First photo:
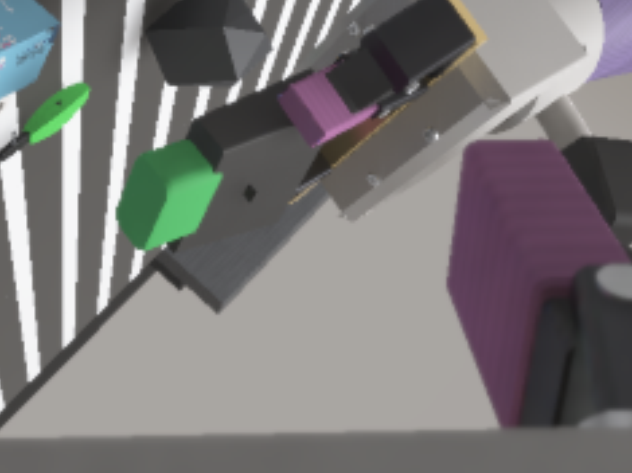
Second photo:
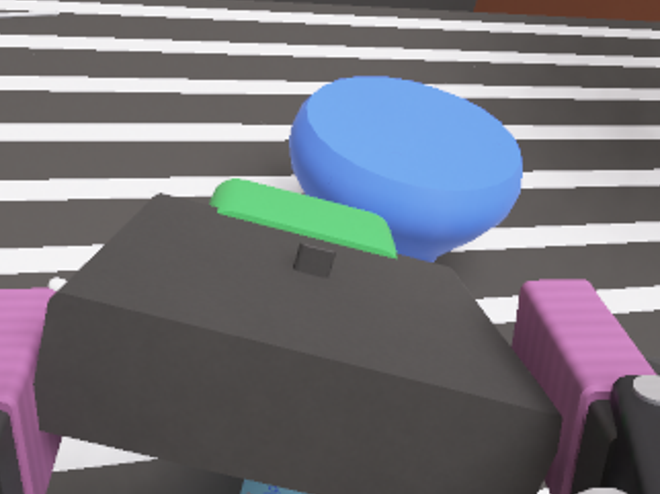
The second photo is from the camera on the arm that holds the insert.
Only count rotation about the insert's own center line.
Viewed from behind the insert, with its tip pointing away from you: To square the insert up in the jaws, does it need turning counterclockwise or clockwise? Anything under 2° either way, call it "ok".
counterclockwise
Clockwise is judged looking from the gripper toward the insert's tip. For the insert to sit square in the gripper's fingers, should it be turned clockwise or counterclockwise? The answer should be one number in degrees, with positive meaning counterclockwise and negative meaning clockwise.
15
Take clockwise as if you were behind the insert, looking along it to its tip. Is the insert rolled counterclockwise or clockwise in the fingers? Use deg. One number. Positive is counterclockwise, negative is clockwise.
-15
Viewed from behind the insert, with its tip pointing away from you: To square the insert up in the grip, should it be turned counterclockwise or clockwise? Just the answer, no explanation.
counterclockwise
